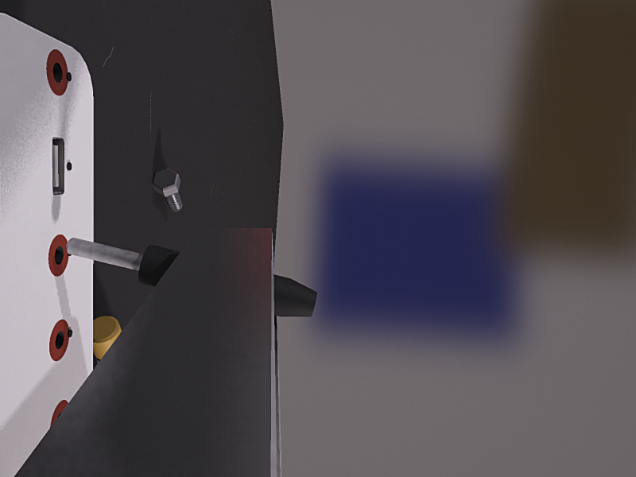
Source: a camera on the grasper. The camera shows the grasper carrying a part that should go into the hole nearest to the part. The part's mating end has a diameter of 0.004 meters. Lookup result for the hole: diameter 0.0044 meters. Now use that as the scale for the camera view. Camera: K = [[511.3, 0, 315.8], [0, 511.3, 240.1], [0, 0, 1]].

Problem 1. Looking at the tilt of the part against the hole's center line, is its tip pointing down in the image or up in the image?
Up
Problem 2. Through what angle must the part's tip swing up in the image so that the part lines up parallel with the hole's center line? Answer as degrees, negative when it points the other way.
-10
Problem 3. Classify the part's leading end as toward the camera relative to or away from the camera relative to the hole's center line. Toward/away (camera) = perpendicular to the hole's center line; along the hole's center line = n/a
Toward
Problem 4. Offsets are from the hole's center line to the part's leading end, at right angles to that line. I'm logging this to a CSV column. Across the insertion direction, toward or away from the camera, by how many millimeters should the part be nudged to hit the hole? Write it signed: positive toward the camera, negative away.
-3.3
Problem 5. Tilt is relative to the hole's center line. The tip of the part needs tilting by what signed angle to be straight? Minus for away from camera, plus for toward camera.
-4°
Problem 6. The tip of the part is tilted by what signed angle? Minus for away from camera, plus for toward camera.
+4°
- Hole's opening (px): (58, 255)
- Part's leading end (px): (68, 245)
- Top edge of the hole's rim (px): (59, 246)
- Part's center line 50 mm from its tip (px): (277, 295)
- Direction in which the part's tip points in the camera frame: [-0.97, -0.24, -0.08]
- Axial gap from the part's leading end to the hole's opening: 3.6 mm
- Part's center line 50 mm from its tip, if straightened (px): (283, 258)
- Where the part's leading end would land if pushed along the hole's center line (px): (53, 244)
